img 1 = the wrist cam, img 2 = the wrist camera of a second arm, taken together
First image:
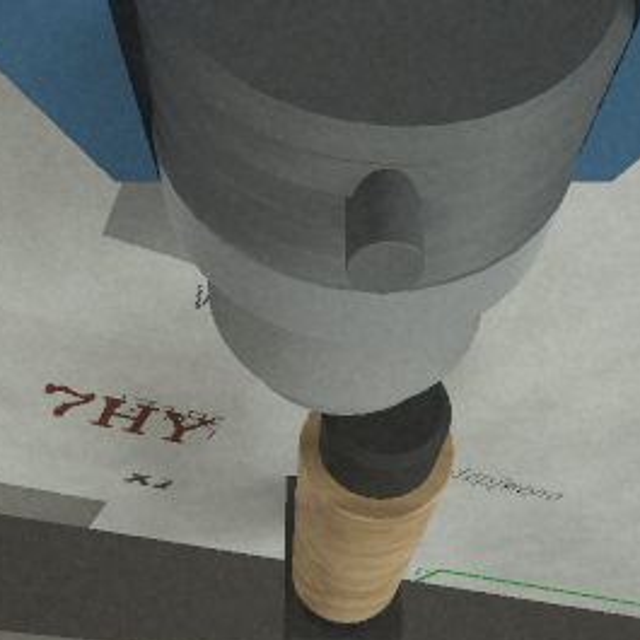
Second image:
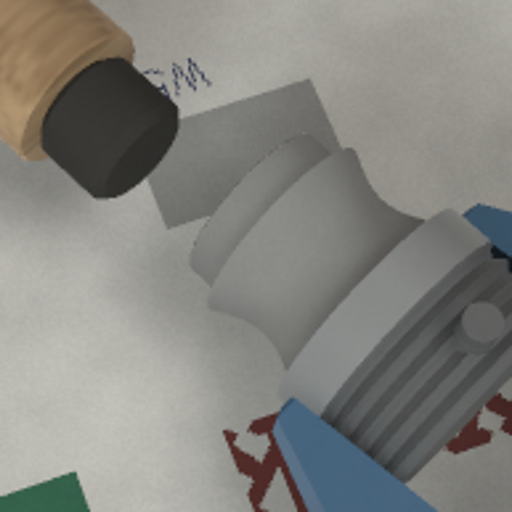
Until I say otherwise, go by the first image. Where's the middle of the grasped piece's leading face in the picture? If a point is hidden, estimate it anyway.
(342, 318)
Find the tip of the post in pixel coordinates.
(388, 404)
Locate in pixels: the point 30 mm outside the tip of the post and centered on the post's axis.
(413, 306)
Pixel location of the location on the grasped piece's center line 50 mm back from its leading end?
(376, 36)
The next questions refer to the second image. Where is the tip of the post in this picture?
(142, 158)
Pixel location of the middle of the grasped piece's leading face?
(250, 202)
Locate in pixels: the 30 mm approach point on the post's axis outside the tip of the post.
(250, 257)
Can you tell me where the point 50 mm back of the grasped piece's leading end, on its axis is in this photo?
(437, 370)
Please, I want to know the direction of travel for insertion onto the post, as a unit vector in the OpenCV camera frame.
[-0.70, -0.68, 0.21]
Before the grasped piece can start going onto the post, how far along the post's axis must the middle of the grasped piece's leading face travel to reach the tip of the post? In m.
0.0207 m
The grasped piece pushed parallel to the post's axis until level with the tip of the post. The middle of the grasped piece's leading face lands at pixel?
(177, 136)
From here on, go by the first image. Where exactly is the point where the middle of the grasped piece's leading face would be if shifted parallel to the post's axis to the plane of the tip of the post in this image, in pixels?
(334, 384)
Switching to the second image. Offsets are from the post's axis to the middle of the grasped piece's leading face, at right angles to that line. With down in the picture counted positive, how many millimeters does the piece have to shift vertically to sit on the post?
8.0 mm
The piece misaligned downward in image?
No
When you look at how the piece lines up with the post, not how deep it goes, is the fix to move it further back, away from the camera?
No
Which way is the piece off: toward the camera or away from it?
Away from the camera, 7.3 mm.
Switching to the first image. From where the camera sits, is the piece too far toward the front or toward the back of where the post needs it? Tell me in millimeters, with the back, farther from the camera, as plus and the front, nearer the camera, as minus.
+2.0 mm
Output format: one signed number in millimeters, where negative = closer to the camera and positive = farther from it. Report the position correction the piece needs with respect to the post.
-2.0
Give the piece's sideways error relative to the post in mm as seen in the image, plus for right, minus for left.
-10.6 mm
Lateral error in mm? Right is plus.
-10.6 mm
